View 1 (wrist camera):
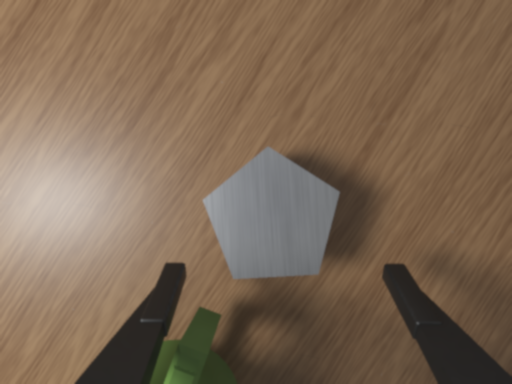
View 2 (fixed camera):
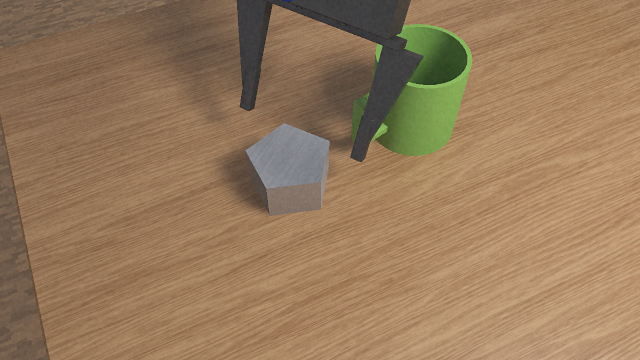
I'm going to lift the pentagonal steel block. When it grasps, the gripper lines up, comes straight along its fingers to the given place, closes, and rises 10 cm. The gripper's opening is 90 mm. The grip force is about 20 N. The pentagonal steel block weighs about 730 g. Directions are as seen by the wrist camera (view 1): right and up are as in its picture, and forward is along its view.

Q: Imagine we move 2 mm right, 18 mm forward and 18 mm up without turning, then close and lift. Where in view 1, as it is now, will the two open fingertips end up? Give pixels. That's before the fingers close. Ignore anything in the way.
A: (198, 226) and (373, 226)

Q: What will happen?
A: It's held firmly, and lifts cleanly.
